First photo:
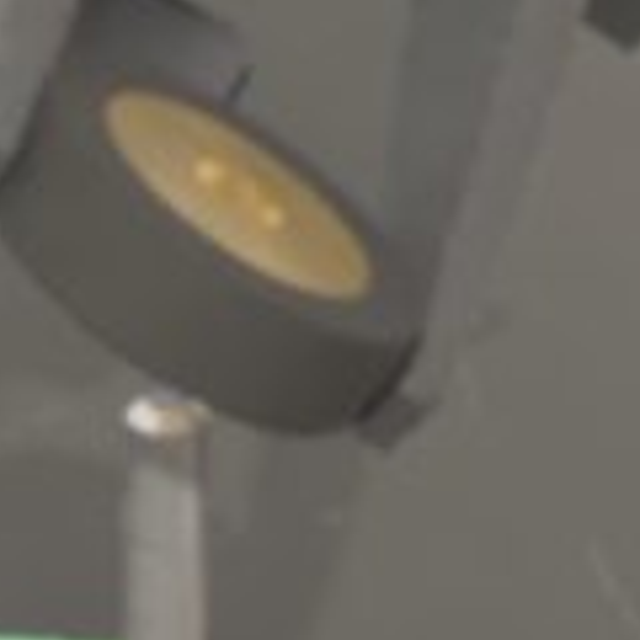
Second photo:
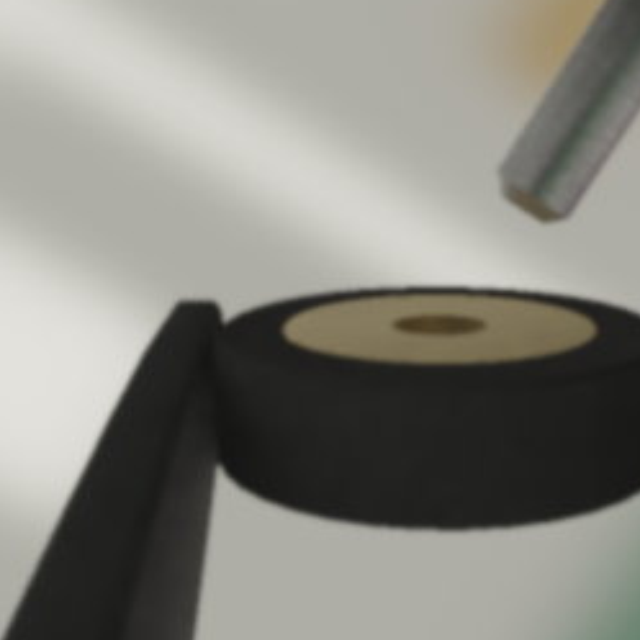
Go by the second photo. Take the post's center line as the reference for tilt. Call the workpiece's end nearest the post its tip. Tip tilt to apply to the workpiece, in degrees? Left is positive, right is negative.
-32°

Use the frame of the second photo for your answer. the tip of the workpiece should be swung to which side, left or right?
right

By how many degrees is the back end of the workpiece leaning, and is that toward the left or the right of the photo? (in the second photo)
32°, toward the right.

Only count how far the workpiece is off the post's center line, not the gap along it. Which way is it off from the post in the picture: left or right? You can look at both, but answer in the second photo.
Left

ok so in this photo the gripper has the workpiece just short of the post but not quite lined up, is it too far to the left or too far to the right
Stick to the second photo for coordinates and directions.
too far to the left

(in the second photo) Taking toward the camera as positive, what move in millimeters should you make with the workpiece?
4 mm

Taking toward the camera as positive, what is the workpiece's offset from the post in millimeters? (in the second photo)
-4 mm

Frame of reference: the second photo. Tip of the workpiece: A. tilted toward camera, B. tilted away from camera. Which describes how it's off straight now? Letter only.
A

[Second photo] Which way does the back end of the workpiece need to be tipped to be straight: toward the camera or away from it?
The back end needs to be tipped toward the camera.
